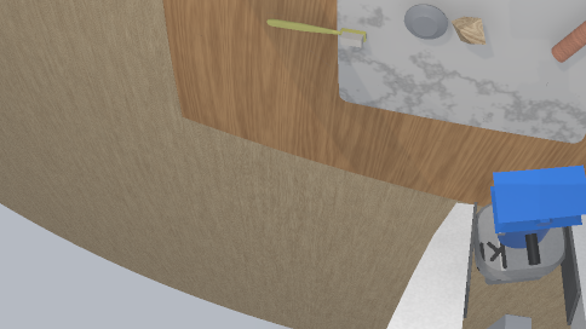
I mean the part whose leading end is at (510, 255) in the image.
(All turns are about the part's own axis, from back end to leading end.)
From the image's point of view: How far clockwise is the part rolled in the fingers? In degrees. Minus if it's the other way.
-11
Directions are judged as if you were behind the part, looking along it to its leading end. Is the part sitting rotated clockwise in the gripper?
No
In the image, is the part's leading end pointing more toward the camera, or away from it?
Away
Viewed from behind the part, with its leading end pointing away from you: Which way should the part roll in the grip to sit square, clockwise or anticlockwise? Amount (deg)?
Clockwise, 11°
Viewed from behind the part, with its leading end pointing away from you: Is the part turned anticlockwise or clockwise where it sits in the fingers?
Anticlockwise
